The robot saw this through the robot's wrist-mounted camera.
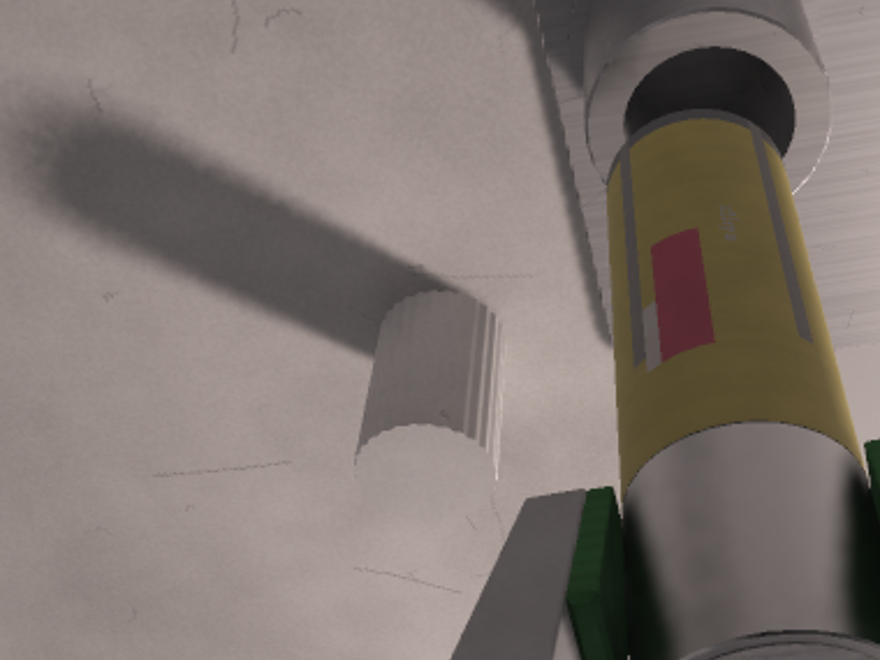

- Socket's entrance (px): [709, 127]
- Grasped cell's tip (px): [695, 187]
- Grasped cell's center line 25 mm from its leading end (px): [716, 323]
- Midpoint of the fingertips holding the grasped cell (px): [746, 511]
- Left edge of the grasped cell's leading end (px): [607, 203]
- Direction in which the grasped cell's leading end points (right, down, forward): [-0.03, -0.66, 0.75]
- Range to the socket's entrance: 14.7 cm
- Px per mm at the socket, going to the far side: 7.1
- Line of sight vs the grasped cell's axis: 33°
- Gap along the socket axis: 11.9 mm
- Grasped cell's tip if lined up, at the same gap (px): [718, 178]
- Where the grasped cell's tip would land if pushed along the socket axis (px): [688, 135]
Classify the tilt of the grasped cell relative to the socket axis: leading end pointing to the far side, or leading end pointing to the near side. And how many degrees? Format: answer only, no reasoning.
0°
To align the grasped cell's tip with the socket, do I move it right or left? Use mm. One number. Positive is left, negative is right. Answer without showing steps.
-2.7
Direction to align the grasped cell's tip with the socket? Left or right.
Right
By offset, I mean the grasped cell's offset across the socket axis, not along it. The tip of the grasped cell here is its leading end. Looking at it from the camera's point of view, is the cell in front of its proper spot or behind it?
behind
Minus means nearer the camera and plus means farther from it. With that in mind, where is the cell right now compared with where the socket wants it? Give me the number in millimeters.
+0.6 mm
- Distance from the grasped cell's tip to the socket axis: 2.8 mm
